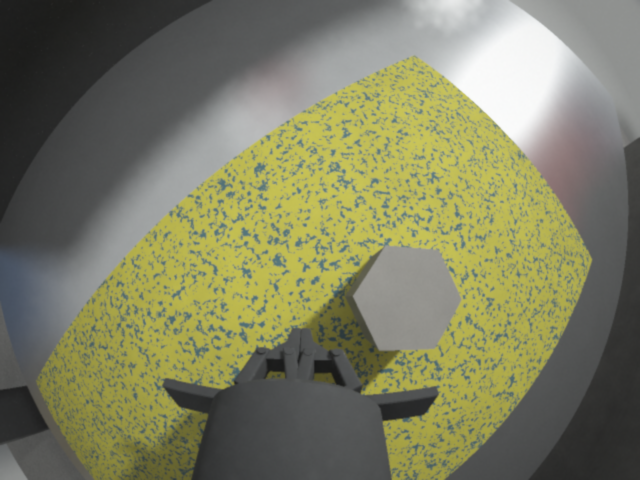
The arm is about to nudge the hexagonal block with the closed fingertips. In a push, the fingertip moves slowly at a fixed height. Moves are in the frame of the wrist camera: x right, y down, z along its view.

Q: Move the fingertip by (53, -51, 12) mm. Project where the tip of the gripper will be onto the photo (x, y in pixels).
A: (383, 253)

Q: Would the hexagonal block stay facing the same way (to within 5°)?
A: No

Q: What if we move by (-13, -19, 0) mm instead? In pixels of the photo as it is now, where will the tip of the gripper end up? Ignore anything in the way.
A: (279, 305)

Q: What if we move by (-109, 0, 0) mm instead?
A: (154, 321)

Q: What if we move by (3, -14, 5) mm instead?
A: (307, 312)

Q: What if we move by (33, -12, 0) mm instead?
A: (355, 316)

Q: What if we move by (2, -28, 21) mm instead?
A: (306, 285)
